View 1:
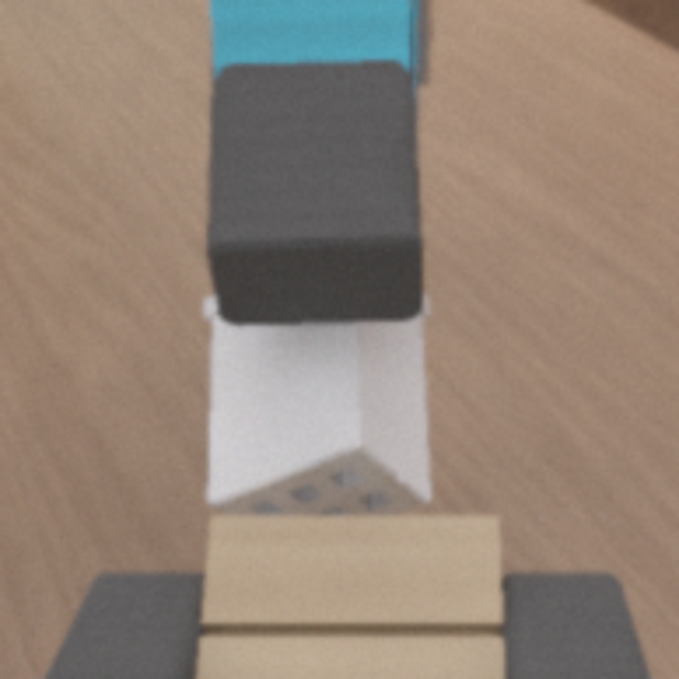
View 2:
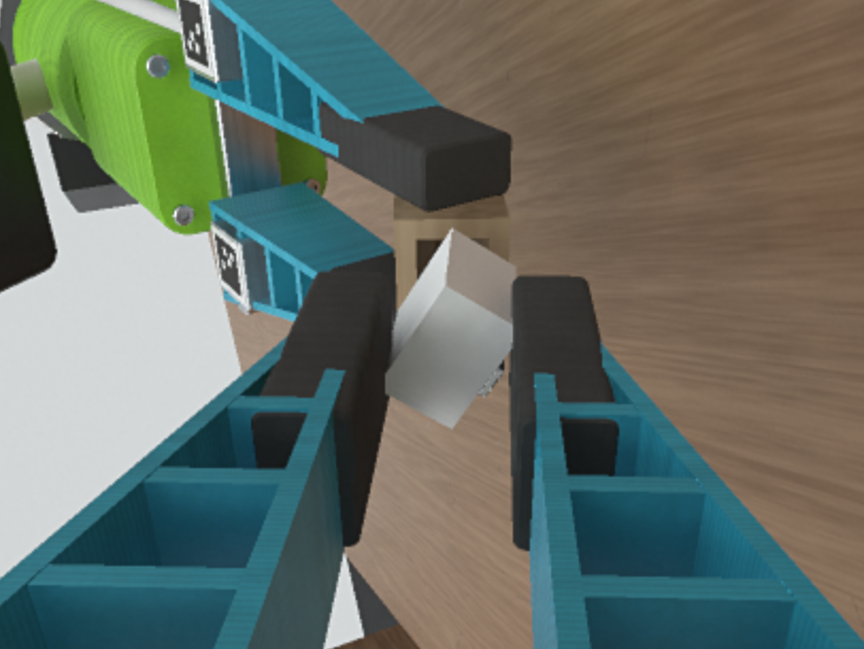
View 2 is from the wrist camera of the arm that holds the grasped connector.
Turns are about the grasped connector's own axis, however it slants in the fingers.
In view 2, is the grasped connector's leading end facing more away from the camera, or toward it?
away
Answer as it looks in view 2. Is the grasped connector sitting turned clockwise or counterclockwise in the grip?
clockwise
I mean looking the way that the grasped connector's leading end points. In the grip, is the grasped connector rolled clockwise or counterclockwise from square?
clockwise
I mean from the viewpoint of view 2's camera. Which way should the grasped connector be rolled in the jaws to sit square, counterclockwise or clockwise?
counterclockwise
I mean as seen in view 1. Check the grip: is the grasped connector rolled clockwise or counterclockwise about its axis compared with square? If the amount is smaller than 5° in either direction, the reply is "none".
counterclockwise
